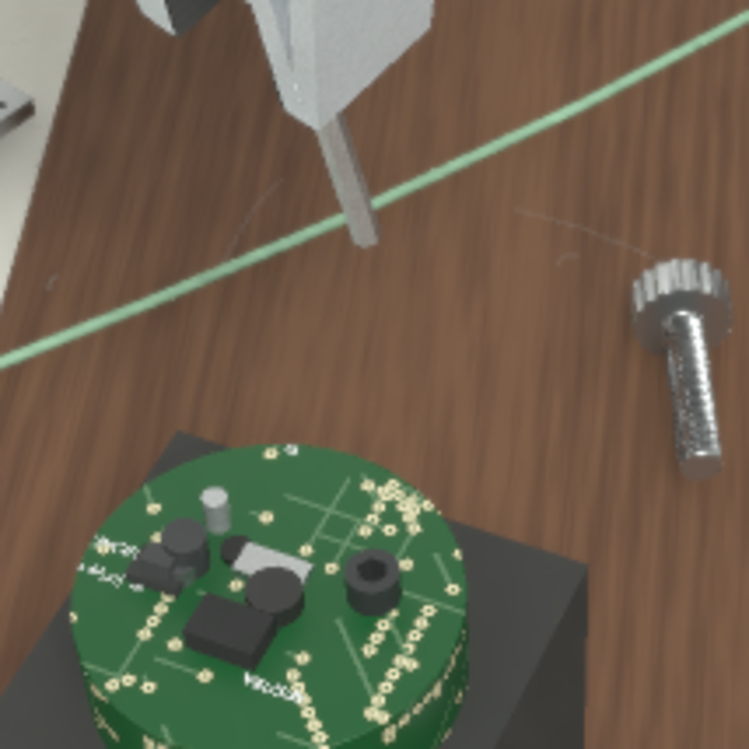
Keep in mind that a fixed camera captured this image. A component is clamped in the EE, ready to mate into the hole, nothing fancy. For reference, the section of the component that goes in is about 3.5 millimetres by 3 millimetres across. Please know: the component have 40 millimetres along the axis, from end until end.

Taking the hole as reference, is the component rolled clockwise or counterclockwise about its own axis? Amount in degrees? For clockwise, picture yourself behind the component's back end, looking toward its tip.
Can't tell exactly from this view: somewhere between 32° clockwise and 7° counterclockwise. I'd look again from closer, or from another side.
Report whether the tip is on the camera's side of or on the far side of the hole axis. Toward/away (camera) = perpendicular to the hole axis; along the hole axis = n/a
far side
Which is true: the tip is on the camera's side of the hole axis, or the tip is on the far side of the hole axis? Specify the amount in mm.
far side, 5.4 mm
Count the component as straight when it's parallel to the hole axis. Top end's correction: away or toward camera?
away
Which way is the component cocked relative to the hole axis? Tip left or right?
right
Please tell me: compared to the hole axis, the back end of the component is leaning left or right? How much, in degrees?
left, 10°
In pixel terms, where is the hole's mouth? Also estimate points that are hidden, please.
(372, 570)
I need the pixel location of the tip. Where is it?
(367, 237)
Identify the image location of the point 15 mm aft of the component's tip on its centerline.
(339, 152)
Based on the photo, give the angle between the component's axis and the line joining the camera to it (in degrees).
42°
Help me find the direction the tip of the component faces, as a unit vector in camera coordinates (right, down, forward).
[0.18, 0.54, 0.82]
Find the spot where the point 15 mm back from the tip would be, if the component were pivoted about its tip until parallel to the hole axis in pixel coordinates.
(360, 142)
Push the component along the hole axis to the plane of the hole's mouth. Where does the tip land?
(388, 537)
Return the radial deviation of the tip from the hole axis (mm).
5.9 mm
